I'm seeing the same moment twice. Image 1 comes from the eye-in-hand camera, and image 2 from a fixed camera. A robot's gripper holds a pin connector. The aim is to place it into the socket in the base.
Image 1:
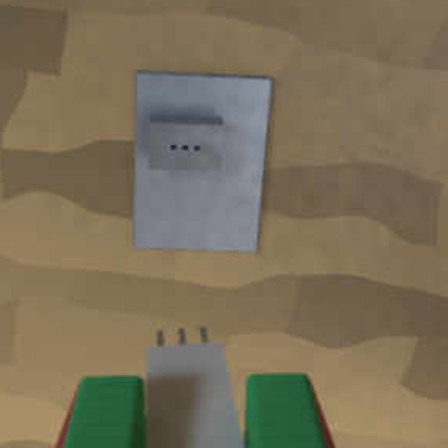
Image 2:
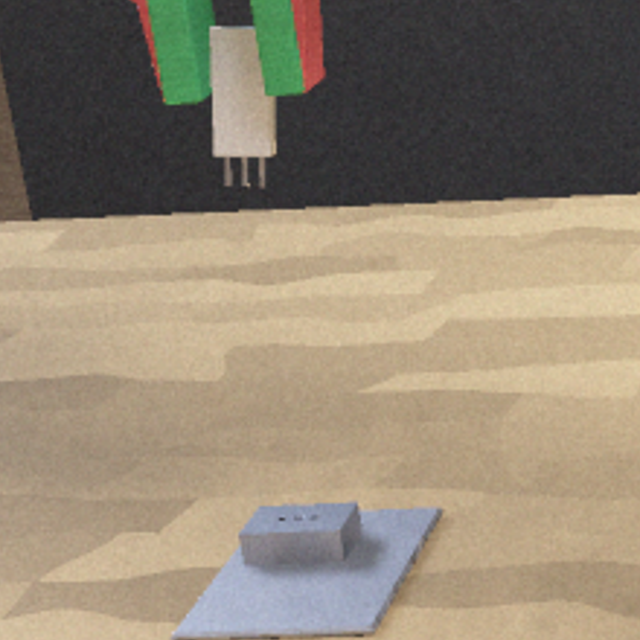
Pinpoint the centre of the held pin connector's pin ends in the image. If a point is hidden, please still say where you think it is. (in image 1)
(181, 331)
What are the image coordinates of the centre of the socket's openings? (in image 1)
(185, 147)
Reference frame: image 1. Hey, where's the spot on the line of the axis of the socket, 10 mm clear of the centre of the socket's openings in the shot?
(184, 162)
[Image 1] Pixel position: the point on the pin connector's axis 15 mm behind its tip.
(188, 399)
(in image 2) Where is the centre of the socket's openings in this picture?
(298, 518)
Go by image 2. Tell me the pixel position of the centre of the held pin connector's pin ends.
(246, 186)
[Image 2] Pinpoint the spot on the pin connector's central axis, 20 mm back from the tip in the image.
(242, 87)
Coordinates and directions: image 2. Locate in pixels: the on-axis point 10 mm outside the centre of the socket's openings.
(291, 474)
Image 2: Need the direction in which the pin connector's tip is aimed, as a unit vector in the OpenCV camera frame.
[0.00, 0.98, 0.21]
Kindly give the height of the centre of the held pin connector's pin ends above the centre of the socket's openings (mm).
72.8
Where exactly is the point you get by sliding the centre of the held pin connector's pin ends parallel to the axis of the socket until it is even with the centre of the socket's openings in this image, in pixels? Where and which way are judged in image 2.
(301, 518)
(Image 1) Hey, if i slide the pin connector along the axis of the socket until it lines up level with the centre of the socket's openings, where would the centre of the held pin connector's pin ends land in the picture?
(187, 148)
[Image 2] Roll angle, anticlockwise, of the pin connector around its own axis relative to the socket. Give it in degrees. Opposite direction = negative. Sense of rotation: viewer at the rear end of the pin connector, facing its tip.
2.6
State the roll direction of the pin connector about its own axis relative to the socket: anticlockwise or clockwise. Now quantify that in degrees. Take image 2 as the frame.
2.6° anticlockwise
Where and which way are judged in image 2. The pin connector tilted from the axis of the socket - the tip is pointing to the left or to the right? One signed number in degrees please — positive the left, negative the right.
7.5
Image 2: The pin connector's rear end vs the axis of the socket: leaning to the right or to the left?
Right
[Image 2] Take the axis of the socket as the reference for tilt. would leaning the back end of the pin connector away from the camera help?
no
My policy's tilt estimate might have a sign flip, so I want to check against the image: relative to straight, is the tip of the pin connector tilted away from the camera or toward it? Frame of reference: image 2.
The tip is tilted toward the camera.
